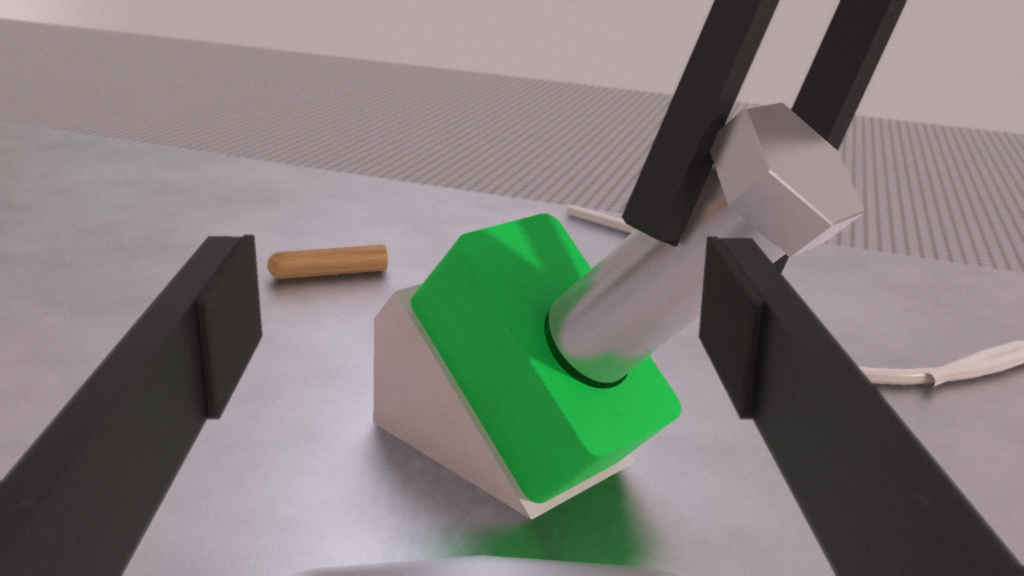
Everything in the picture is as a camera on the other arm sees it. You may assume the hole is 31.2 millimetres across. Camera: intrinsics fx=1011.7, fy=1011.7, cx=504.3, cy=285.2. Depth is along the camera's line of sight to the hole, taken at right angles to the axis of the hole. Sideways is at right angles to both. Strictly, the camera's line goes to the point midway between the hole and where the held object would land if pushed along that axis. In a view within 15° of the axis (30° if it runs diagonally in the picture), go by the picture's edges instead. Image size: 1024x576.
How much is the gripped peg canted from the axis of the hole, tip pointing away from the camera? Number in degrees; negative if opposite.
-5

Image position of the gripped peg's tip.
(589, 338)

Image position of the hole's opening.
(588, 343)

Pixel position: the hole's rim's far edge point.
(612, 320)

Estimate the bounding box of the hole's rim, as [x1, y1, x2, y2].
[544, 299, 630, 388]

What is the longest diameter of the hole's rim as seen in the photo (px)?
102 px

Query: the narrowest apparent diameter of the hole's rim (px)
69 px

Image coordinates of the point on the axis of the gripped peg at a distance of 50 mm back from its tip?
(703, 244)

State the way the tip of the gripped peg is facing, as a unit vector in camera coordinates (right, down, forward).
[-0.56, 0.54, 0.63]

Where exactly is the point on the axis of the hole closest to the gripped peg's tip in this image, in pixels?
(592, 338)

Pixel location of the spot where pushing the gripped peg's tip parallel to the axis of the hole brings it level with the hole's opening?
(584, 342)
